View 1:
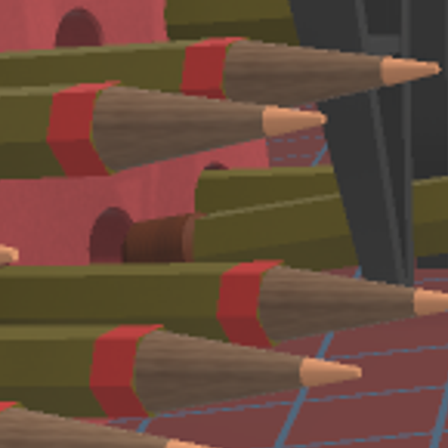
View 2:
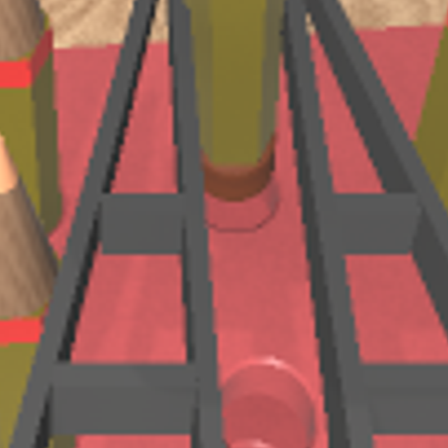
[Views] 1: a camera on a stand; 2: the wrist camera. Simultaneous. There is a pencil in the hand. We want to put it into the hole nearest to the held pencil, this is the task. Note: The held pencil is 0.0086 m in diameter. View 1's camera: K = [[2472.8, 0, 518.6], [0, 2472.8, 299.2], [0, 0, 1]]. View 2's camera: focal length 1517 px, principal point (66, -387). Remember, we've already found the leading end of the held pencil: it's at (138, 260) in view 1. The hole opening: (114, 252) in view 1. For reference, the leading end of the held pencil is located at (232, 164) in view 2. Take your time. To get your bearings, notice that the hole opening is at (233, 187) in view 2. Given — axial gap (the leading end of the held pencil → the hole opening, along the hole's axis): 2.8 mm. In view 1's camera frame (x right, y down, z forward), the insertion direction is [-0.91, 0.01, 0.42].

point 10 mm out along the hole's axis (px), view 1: (192, 250)
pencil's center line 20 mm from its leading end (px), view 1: (298, 236)
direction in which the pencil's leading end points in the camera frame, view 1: [-0.91, 0.12, 0.39]
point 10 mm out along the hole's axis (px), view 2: (238, 138)
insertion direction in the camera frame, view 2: [0.02, 0.74, 0.67]
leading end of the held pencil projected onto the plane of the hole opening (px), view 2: (230, 177)
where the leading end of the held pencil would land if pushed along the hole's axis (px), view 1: (116, 261)
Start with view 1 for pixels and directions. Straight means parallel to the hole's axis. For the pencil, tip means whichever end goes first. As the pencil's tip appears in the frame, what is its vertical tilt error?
Tip tilted down
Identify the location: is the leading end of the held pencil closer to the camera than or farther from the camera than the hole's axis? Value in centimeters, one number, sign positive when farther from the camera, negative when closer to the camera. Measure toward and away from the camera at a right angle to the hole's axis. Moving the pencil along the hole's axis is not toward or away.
0.04
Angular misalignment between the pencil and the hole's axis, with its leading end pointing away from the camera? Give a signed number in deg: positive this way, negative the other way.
-2
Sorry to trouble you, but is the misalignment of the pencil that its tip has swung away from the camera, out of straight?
No
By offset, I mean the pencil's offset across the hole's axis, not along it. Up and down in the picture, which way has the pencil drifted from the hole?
Down
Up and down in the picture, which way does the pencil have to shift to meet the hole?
Up
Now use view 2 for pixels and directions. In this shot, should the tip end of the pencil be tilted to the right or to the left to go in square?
It should be tilted to the left.
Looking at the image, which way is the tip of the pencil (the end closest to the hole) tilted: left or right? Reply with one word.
right
